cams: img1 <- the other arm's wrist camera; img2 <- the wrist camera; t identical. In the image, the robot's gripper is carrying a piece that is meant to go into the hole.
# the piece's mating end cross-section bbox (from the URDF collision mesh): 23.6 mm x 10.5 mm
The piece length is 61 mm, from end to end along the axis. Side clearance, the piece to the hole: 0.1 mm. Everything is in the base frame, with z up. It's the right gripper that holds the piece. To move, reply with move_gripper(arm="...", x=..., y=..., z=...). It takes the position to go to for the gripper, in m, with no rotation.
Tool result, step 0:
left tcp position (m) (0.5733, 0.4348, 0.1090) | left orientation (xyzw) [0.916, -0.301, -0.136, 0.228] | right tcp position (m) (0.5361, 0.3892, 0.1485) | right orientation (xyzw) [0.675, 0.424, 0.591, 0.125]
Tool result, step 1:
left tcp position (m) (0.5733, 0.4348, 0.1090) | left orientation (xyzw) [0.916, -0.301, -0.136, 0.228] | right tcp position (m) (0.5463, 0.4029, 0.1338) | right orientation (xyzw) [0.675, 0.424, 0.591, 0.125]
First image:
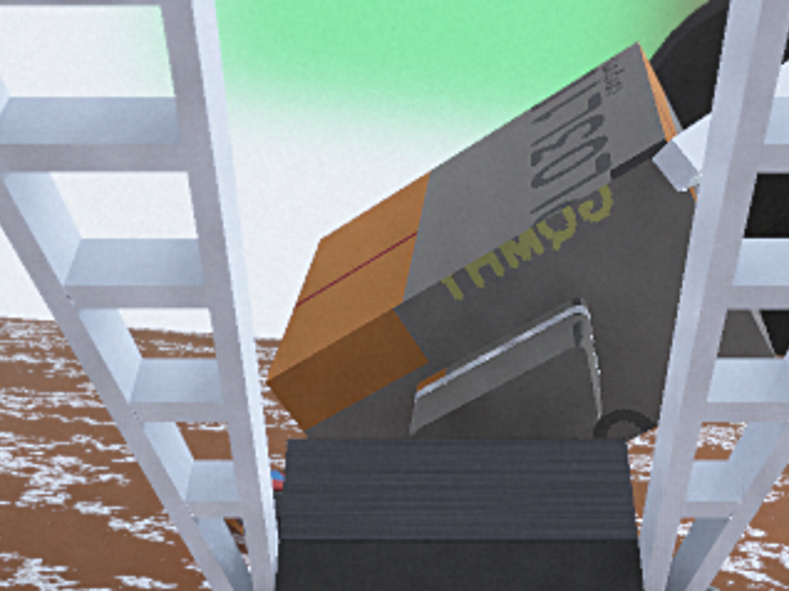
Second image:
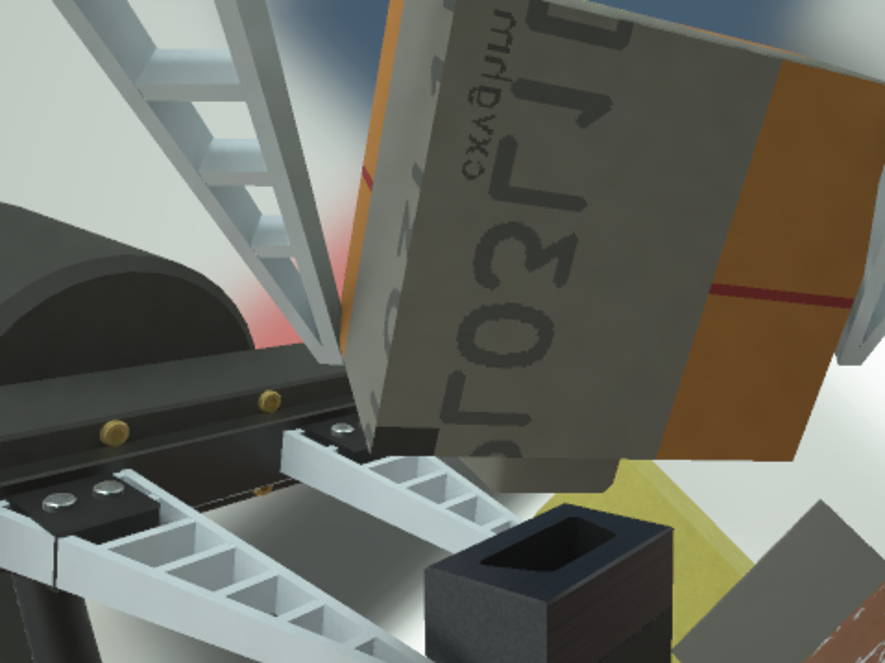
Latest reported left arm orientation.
[0.916, -0.301, -0.136, 0.228]
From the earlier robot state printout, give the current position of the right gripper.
(0.5463, 0.4029, 0.1338)
